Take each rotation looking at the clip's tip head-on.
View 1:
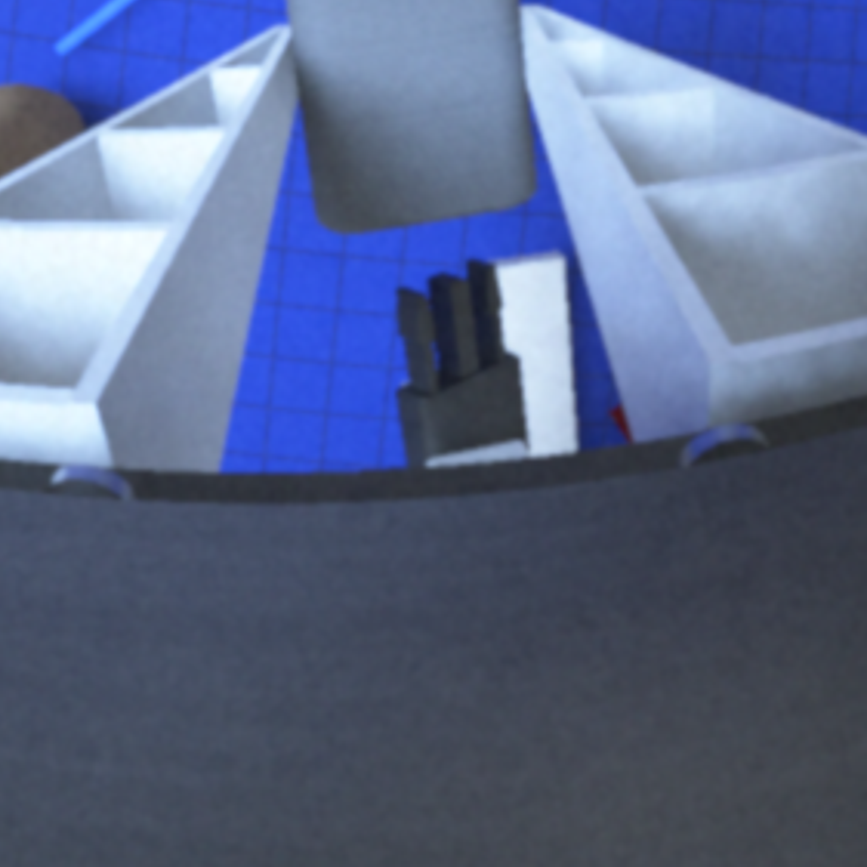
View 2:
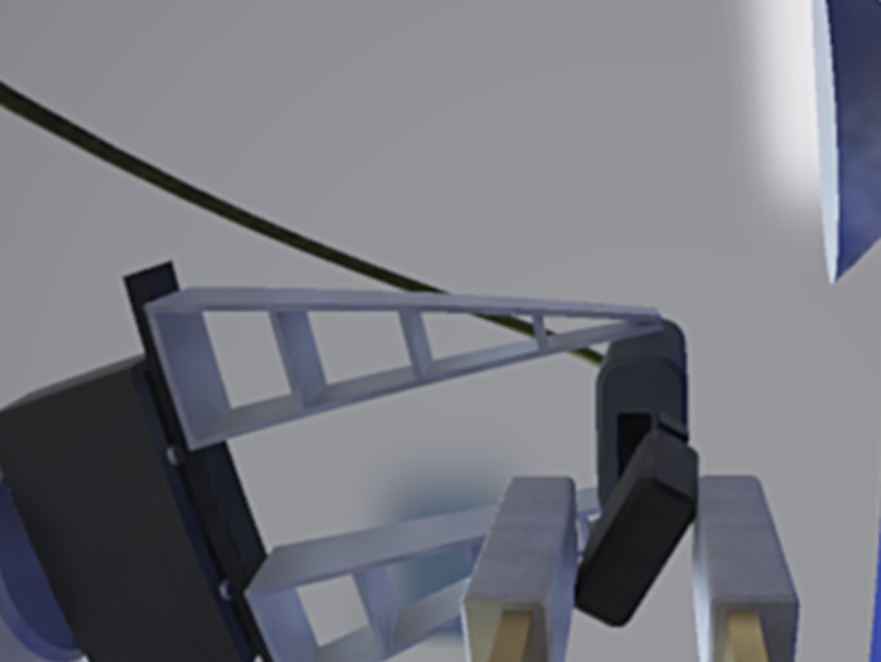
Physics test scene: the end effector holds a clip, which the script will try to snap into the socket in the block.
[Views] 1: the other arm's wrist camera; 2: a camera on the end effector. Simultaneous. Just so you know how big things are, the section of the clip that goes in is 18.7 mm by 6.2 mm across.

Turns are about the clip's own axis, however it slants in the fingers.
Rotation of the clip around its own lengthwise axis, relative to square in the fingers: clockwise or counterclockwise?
counterclockwise
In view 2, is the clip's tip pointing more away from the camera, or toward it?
away
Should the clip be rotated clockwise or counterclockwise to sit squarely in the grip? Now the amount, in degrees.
28.7° clockwise
